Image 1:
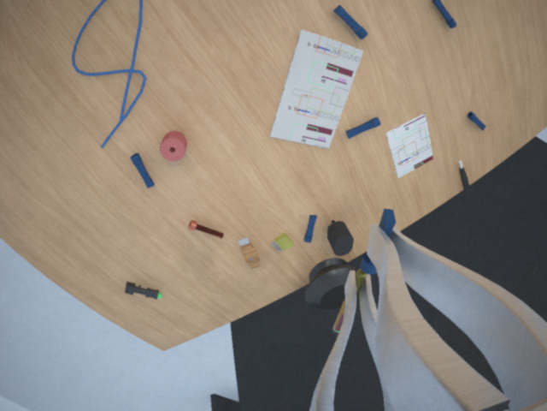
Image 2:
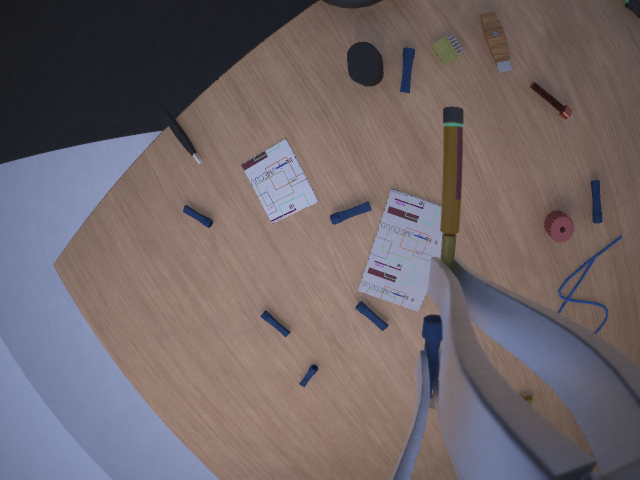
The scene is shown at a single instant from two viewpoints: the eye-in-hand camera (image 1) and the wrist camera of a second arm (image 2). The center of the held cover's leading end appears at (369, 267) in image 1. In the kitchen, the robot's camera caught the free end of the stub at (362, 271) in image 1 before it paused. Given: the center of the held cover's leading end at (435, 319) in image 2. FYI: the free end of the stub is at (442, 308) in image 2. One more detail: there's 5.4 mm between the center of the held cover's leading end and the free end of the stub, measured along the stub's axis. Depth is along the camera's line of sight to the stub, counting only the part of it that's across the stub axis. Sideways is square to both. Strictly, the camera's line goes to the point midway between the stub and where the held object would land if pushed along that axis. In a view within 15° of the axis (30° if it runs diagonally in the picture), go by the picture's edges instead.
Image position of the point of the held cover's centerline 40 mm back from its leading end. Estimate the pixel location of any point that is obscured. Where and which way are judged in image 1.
(388, 219)
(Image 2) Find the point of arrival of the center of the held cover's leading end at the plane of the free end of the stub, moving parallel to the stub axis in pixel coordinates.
(436, 308)
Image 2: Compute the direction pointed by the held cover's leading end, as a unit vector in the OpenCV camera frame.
[0.00, -0.98, -0.21]
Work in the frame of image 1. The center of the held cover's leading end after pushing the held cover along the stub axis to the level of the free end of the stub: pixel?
(367, 272)
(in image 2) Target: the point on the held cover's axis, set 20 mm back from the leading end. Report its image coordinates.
(430, 356)
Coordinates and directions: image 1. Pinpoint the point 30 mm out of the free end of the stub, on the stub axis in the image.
(375, 239)
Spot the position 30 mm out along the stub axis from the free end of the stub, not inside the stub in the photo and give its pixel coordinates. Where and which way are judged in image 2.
(434, 363)
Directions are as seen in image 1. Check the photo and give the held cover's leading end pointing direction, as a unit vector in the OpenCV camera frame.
[-0.01, 0.73, 0.68]
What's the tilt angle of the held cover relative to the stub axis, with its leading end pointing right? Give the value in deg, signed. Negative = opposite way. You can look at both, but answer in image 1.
0.0
